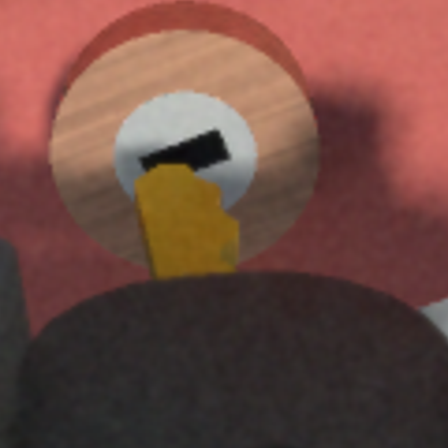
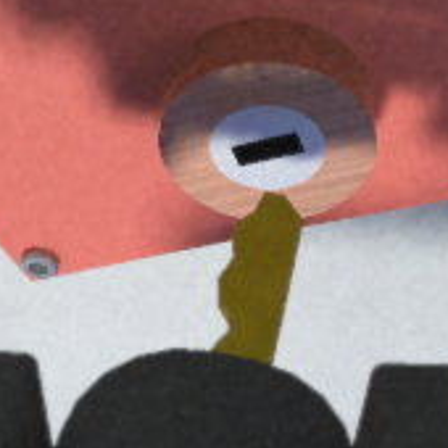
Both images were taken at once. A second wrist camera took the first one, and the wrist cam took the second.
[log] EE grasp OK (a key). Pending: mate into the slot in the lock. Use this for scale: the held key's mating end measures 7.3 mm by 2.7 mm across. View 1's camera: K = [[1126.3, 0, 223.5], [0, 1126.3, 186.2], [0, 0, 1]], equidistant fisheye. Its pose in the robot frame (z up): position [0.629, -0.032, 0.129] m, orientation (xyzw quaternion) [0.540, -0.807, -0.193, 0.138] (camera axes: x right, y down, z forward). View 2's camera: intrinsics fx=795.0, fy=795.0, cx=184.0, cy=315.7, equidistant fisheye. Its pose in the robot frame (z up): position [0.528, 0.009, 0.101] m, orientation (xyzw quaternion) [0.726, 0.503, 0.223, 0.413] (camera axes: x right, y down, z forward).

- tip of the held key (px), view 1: [172, 178]
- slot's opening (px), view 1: [185, 158]
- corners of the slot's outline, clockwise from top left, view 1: [138, 157], [218, 127], [232, 158], [152, 187]
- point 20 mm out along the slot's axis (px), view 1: [180, 271]
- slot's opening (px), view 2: [267, 149]
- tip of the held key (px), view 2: [273, 200]
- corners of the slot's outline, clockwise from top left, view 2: [229, 146], [296, 131], [305, 152], [239, 166]
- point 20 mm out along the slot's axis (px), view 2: [262, 289]
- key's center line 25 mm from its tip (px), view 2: [224, 402]
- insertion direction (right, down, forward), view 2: [0.09, -0.82, 0.56]
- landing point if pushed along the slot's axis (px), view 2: [274, 158]
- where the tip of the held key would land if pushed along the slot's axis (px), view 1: [174, 145]

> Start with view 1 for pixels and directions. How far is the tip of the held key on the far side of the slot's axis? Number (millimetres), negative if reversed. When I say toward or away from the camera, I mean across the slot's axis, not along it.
-1.3

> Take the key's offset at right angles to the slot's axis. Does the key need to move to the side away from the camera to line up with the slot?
Yes

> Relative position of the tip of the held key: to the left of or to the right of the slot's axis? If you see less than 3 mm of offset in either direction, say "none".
none

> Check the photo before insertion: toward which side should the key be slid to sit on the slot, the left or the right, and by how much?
The right, 1.0 mm

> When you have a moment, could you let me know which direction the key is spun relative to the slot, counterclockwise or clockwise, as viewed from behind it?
Clockwise

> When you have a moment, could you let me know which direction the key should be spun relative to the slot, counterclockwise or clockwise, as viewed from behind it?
Counterclockwise

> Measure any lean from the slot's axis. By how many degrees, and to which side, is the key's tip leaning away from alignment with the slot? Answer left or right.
9 degrees, left

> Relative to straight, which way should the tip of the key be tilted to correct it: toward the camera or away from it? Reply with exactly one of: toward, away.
toward

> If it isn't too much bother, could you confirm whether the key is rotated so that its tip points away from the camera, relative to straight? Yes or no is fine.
Yes
